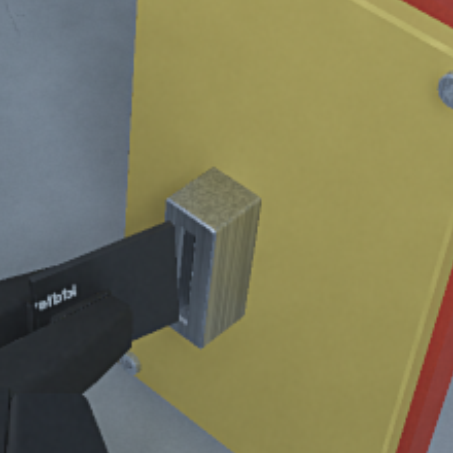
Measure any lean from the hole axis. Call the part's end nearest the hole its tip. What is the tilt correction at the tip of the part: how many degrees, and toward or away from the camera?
7.2° away from the camera
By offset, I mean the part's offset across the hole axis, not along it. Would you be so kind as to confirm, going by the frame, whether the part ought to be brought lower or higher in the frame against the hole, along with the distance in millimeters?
Lower, 2.0 mm
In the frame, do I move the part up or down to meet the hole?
down
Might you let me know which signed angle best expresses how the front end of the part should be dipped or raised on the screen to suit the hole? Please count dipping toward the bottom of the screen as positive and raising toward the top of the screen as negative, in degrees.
-12.1°
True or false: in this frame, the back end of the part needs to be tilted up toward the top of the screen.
False
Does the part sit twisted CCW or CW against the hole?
It sits twisted 11.5° CCW.
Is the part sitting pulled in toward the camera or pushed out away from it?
Pulled in toward the camera, 3.2 mm.
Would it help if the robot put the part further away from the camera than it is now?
Yes
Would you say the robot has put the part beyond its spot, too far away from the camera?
No
